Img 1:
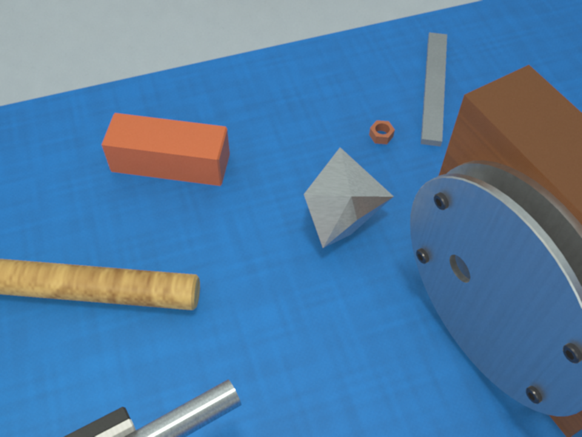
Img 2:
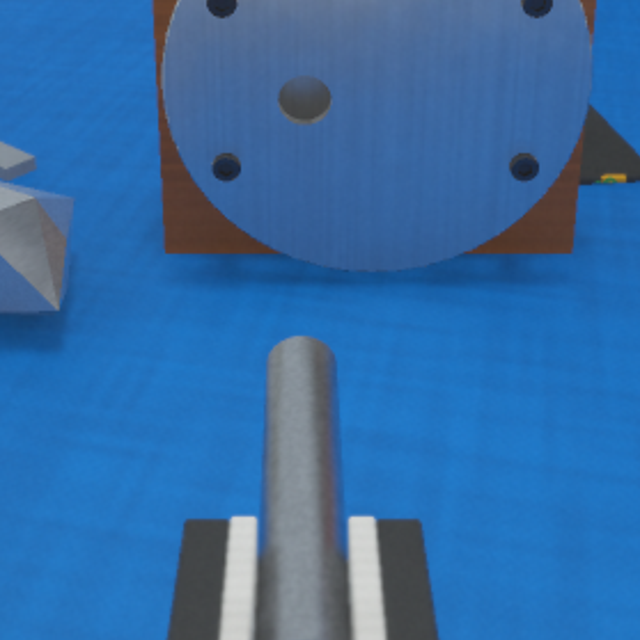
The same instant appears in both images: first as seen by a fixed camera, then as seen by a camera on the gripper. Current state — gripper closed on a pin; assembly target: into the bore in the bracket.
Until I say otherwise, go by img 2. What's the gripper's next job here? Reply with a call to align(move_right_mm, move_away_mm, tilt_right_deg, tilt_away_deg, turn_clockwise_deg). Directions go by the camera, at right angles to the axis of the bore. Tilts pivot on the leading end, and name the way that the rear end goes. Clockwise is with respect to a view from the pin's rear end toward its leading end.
align(0.5, -0.3, 0, 0, 0)
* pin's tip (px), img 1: [234, 392]
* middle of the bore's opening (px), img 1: [459, 268]
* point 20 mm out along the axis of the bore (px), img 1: [410, 295]
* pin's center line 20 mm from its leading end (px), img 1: [172, 426]
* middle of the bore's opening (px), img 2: [304, 100]
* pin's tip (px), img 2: [301, 366]
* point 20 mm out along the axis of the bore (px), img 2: [304, 143]
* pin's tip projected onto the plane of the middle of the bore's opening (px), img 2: [302, 101]
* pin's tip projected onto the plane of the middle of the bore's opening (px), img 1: [458, 267]
